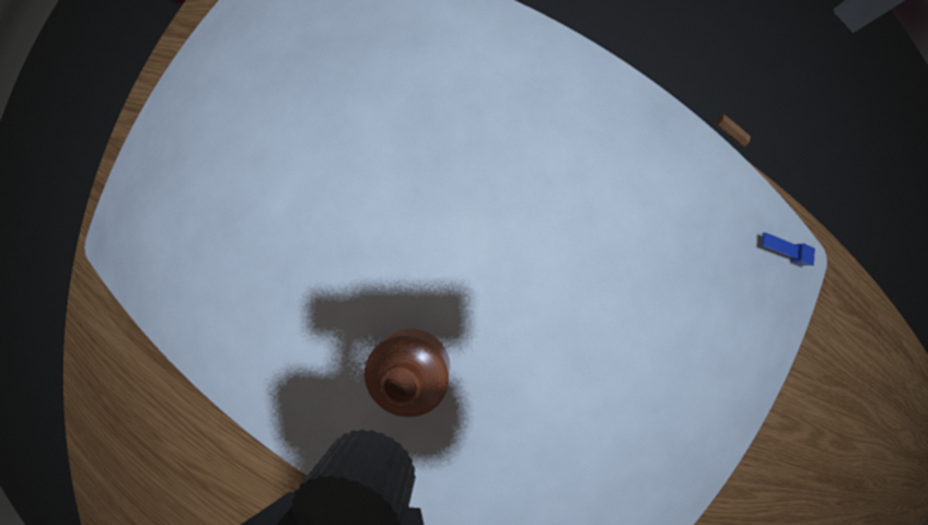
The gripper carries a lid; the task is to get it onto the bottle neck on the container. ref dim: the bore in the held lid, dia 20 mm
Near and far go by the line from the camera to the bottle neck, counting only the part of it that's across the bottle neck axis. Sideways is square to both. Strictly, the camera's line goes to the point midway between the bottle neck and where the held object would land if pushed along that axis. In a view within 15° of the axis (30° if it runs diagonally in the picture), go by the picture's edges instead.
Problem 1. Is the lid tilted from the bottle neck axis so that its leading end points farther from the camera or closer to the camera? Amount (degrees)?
1 deg farther
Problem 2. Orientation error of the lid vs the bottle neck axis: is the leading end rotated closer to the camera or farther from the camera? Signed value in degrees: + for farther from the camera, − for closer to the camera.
1
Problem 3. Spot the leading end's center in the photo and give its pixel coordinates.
(370, 469)
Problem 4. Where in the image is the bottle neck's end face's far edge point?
(391, 403)
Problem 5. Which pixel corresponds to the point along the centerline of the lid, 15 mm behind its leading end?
(356, 498)
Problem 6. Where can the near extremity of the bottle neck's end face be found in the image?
(409, 370)
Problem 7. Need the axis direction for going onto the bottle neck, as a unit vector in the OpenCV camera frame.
[0.00, 0.01, 1.00]
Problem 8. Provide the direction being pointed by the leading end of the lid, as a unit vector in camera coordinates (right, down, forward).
[-0.01, 0.03, 1.00]
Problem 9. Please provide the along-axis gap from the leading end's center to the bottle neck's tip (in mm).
73
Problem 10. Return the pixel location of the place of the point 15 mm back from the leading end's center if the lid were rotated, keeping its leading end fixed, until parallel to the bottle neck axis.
(356, 498)
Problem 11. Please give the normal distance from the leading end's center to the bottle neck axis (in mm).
4
